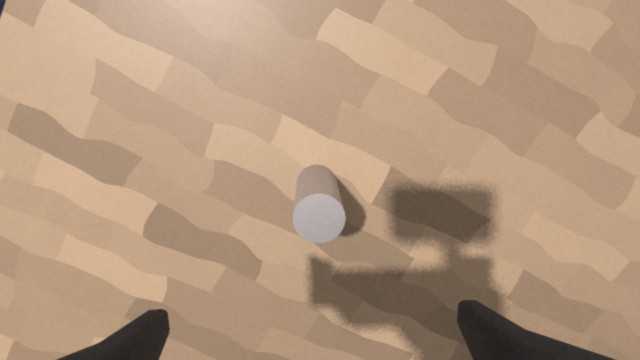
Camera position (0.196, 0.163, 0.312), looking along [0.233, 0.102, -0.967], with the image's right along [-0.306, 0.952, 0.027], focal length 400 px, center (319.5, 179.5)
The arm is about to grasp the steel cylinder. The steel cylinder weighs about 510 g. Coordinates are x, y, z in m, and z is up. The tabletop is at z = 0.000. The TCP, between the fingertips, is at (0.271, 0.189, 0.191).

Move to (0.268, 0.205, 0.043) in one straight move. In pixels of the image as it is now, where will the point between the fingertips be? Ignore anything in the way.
(335, 196)

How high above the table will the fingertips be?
0.043 m

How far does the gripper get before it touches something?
All the way

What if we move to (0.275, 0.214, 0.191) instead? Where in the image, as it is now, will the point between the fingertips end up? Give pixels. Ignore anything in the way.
(379, 344)

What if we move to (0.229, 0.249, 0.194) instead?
(530, 260)

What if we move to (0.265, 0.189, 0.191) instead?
(320, 300)

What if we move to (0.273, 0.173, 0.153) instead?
(276, 260)
